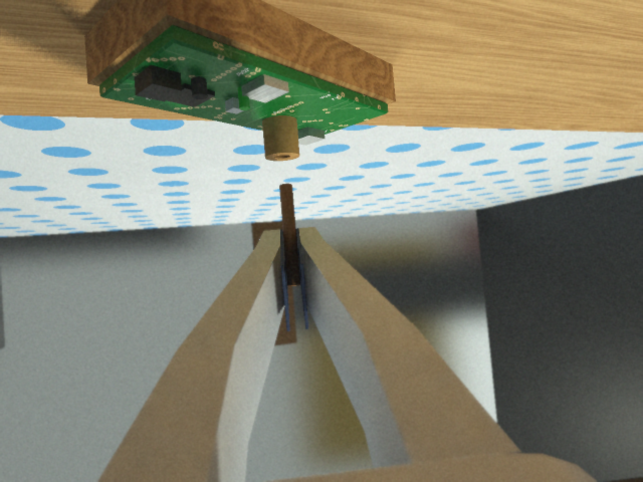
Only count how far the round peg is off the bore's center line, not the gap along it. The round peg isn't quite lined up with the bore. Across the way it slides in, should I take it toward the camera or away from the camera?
toward
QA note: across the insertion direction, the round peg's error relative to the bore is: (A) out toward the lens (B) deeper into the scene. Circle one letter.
B
